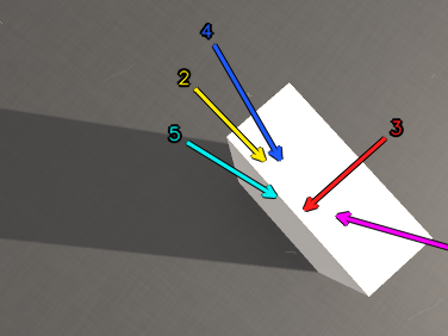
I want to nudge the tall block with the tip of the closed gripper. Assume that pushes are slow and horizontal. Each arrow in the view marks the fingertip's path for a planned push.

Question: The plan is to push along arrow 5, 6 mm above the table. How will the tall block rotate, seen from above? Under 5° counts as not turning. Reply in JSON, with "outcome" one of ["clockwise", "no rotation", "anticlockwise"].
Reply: {"outcome": "no rotation"}
